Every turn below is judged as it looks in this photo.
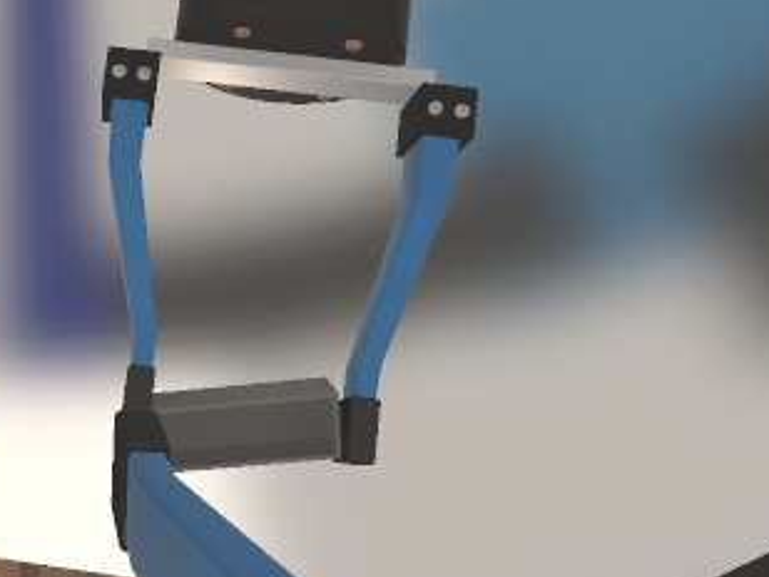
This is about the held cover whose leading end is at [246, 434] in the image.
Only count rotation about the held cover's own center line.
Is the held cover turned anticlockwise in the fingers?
Yes
